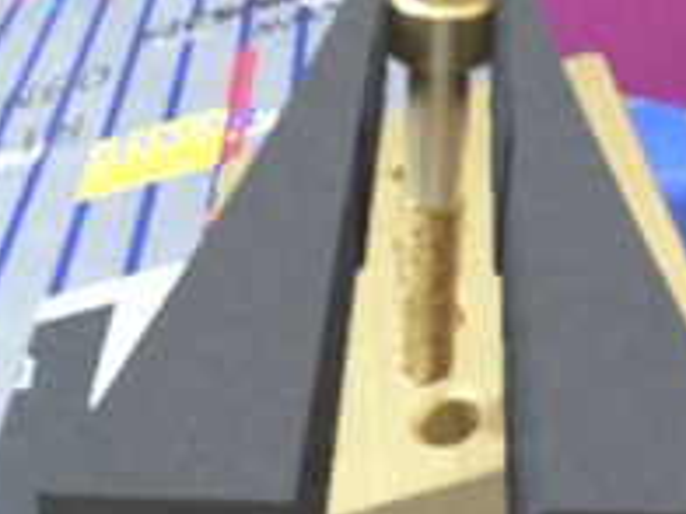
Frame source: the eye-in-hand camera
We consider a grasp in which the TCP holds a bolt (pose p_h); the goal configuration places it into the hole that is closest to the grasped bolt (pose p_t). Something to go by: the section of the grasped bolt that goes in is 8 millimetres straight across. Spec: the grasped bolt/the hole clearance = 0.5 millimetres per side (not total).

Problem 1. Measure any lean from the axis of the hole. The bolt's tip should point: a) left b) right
b

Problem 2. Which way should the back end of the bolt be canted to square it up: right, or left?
It should be canted left.

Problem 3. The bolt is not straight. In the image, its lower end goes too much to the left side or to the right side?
left

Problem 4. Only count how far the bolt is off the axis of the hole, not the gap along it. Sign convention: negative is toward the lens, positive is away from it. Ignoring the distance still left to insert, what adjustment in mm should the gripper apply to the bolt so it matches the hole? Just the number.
2.3

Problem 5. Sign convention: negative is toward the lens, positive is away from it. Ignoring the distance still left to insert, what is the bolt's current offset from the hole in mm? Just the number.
-2.3

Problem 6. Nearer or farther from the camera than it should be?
nearer
